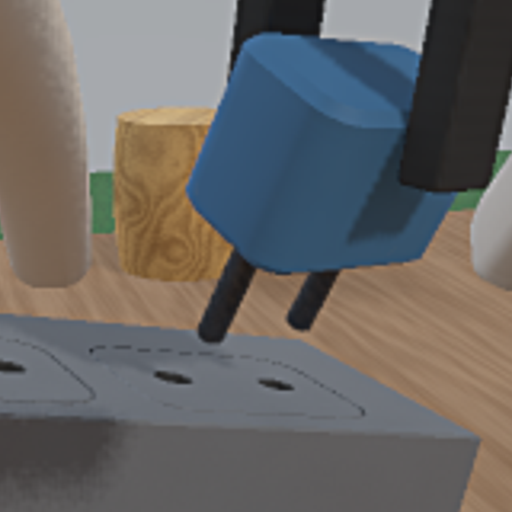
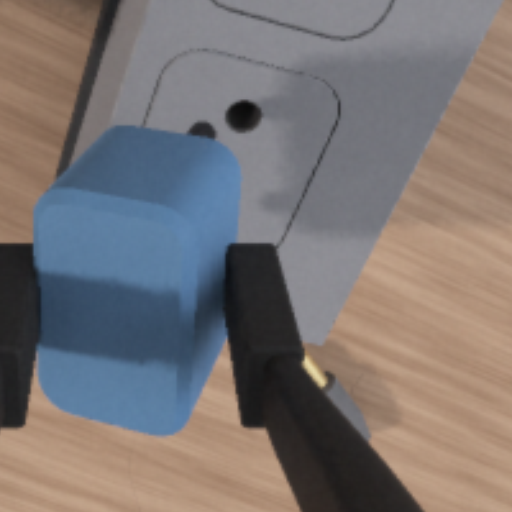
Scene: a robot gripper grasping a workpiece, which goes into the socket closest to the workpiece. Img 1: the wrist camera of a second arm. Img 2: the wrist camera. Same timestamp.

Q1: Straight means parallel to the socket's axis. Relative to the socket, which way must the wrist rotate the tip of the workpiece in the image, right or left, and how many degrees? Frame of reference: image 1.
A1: Right, 11 degrees

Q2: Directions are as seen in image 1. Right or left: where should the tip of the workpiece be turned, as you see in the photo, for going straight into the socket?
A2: right

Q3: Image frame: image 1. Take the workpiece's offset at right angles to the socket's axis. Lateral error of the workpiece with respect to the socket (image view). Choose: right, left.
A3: Right

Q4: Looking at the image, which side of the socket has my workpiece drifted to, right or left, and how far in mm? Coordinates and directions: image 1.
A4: Right, 2.6 mm

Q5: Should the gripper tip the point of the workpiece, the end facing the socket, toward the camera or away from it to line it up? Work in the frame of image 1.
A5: Toward the camera

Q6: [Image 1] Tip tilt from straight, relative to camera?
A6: 18° away from the camera.

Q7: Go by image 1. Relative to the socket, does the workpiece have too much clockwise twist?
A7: No.

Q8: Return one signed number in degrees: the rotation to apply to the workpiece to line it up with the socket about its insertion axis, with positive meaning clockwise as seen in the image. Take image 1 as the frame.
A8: 16

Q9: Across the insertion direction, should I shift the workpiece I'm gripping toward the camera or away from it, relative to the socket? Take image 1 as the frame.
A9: I should shift it away from the camera.

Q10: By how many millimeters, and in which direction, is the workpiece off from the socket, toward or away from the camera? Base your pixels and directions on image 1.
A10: 4.4 mm toward the camera
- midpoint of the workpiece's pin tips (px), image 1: (254, 331)
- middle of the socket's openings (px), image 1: (226, 381)
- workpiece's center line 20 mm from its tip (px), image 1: (308, 219)
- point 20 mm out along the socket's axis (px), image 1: (253, 257)
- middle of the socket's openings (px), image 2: (224, 162)
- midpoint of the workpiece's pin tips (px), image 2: (201, 185)
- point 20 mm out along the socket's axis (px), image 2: (236, 229)
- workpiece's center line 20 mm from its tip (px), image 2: (162, 242)
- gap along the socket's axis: 9.7 mm
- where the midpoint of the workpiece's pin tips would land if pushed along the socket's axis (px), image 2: (197, 154)
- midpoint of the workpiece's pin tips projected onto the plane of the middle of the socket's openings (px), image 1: (240, 391)

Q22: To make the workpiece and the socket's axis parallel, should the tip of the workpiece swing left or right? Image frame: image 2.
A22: left

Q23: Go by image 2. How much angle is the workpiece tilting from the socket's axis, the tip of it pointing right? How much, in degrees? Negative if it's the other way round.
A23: 19
